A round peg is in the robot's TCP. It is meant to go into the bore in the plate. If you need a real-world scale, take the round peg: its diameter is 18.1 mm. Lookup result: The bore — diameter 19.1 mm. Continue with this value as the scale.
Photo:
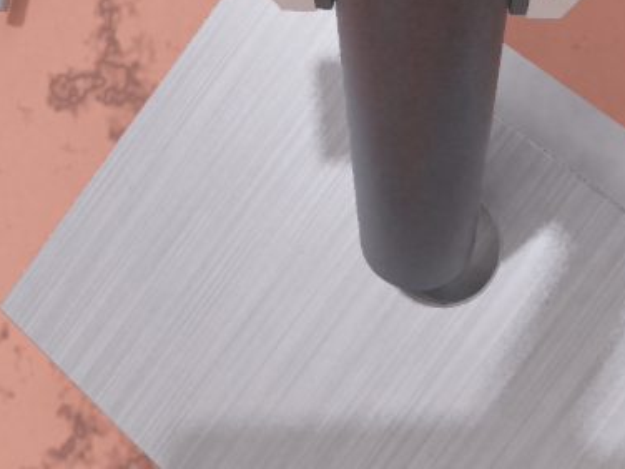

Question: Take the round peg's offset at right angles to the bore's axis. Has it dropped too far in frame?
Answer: No

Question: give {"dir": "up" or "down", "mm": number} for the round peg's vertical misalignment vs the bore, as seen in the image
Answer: {"dir": "up", "mm": 1}

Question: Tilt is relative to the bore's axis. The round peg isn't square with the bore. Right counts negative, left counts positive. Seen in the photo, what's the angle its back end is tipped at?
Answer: -12.1°

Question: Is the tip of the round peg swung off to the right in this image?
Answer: No.

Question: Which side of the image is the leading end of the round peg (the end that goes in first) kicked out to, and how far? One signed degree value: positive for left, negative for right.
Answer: 12.1°

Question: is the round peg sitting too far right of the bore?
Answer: no

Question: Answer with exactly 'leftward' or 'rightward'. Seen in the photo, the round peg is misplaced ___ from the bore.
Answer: leftward

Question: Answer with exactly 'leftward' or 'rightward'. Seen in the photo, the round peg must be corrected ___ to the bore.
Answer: rightward

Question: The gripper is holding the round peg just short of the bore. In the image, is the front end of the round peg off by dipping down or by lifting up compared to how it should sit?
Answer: down

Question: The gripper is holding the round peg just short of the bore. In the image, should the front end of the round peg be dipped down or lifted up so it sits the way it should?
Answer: up

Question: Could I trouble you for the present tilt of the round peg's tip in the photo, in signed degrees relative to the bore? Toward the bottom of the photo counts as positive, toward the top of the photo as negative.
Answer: +28.4°
